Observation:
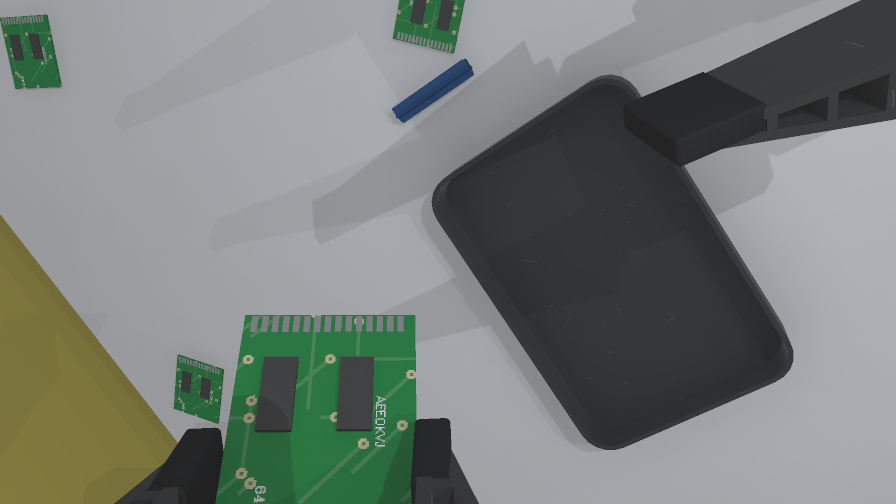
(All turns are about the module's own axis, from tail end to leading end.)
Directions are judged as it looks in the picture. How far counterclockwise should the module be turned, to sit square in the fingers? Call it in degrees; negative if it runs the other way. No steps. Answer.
5
